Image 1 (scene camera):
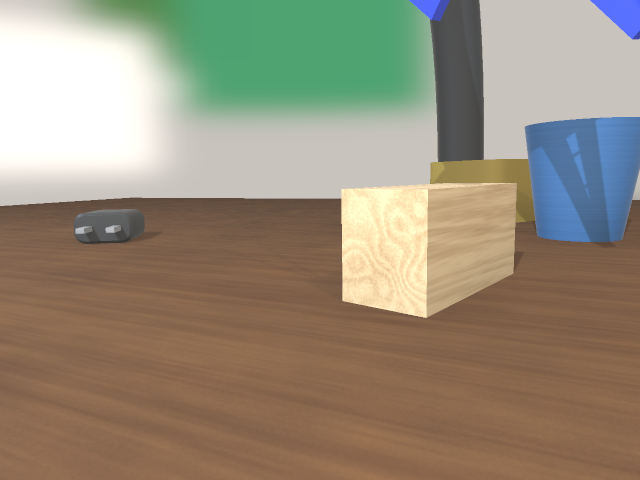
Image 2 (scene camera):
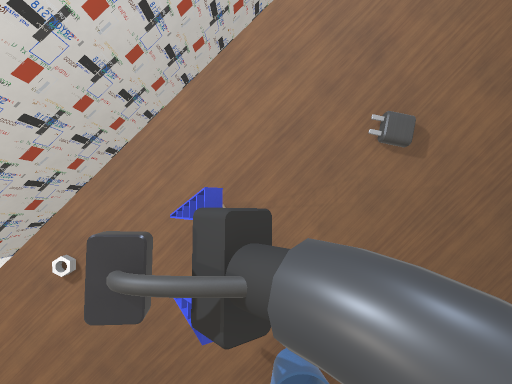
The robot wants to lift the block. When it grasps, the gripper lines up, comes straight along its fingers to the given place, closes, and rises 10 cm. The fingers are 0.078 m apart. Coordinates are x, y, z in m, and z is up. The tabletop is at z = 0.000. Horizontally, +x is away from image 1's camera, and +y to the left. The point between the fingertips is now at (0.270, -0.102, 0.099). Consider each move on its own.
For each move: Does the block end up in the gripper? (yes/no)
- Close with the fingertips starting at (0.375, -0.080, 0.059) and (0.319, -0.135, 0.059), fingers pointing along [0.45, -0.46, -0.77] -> no
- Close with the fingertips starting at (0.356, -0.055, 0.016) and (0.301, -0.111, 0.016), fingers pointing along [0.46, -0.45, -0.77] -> yes
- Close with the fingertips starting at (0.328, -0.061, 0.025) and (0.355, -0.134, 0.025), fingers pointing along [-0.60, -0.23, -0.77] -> no
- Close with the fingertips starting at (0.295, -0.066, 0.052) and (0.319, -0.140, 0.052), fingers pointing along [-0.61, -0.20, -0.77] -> no
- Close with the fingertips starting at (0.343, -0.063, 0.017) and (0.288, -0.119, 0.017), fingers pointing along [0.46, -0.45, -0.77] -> yes
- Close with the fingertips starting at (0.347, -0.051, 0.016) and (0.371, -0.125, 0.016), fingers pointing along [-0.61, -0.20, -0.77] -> no
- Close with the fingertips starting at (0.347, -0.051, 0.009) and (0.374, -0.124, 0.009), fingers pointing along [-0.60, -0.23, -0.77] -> no
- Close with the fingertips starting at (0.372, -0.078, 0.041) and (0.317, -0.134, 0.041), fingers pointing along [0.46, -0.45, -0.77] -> yes
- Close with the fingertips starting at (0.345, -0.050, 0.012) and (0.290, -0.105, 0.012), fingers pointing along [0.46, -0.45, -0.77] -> yes
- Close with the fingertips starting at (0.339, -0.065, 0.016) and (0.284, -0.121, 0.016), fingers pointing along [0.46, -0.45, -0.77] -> yes
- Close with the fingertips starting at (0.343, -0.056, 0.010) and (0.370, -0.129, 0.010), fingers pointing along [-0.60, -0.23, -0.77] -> no
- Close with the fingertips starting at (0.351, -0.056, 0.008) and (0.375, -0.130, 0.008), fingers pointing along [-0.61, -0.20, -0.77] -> no
